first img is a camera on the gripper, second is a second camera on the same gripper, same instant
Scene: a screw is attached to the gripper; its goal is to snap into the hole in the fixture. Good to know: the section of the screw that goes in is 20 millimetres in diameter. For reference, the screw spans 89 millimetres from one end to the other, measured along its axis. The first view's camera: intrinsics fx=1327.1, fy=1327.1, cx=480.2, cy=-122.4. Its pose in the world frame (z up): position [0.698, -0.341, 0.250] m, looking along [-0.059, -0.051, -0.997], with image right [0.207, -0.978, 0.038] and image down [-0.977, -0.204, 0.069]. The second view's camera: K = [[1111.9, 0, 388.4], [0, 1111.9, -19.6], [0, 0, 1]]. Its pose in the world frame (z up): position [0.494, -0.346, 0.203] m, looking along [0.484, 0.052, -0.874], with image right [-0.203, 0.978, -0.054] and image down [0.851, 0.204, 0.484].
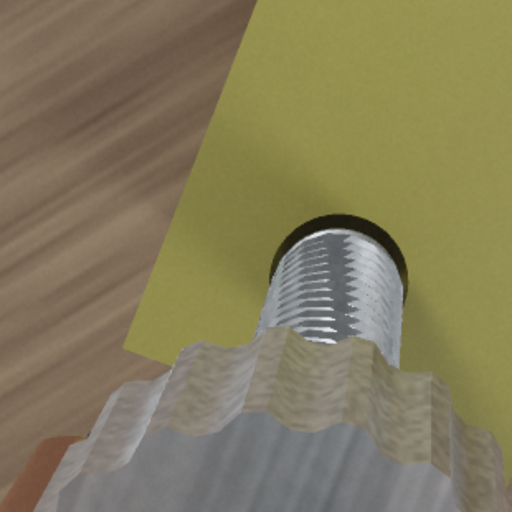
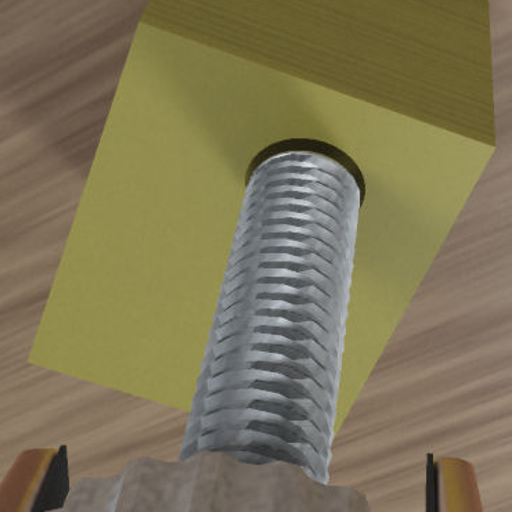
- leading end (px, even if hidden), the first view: (337, 289)
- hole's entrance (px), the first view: (338, 282)
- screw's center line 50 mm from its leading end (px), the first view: (305, 456)
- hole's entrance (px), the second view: (305, 186)
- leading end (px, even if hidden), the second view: (303, 192)
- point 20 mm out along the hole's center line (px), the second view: (290, 267)
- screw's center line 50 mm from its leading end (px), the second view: (259, 435)
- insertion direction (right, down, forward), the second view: [0.05, -0.48, 0.87]
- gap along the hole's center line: 2.1 mm
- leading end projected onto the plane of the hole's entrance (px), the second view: (305, 185)
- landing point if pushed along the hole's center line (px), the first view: (338, 284)
